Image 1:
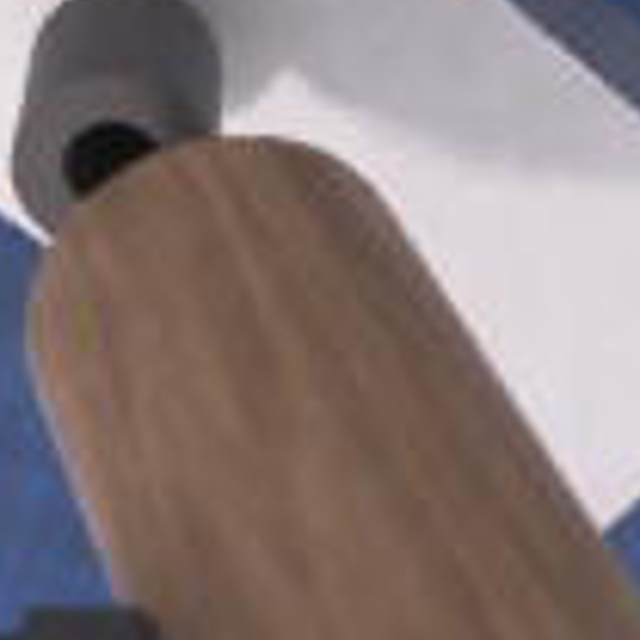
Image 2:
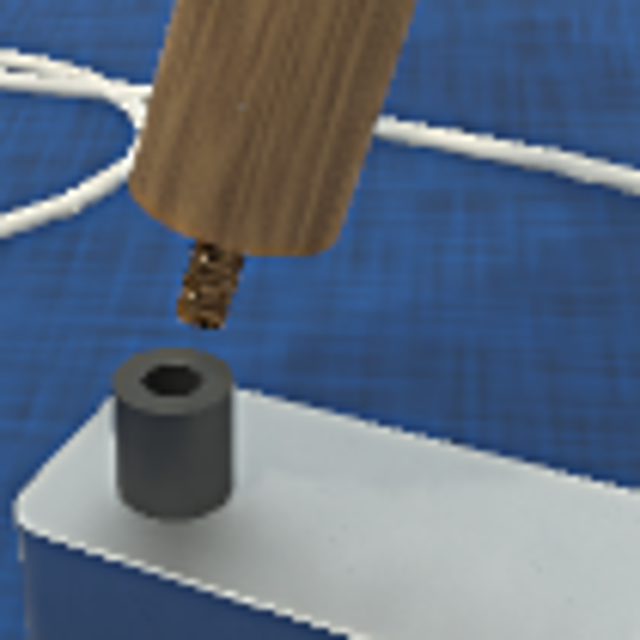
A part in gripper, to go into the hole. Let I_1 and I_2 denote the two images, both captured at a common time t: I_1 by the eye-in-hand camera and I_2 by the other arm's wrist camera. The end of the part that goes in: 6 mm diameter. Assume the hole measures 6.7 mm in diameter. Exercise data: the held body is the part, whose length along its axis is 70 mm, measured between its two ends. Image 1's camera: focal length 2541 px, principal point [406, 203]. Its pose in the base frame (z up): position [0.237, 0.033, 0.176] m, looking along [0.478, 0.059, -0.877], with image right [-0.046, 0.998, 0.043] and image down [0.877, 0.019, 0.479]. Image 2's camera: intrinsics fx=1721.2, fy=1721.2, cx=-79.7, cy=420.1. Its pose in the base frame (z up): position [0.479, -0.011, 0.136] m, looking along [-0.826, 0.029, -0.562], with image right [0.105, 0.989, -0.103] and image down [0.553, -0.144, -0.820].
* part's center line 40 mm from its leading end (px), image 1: [350, 565]
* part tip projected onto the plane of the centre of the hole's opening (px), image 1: [168, 151]
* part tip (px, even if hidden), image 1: [164, 202]
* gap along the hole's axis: 7.0 mm
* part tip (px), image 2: [199, 317]
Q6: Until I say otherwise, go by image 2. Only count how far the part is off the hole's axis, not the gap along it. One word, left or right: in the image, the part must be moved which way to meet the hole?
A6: left
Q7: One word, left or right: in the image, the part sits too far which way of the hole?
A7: right
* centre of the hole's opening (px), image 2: [172, 379]
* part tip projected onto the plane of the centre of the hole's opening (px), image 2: [200, 368]
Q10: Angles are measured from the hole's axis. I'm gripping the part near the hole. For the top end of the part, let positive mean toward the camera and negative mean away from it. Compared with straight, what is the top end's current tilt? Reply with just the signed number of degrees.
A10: -4
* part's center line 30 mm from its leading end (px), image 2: [274, 68]
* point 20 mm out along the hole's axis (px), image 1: [95, 325]
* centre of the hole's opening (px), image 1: [114, 169]
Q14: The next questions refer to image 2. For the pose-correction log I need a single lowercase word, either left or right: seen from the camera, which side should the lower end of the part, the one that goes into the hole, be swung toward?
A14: right
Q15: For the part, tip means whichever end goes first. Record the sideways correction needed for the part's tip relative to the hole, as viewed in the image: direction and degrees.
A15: Right, 16°
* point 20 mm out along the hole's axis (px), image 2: [168, 225]
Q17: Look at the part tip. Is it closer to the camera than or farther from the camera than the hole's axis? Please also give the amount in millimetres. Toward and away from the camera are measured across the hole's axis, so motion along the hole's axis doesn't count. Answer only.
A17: farther, 2.1 mm
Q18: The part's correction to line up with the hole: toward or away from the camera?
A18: Toward
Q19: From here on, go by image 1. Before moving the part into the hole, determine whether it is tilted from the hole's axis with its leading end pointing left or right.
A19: left
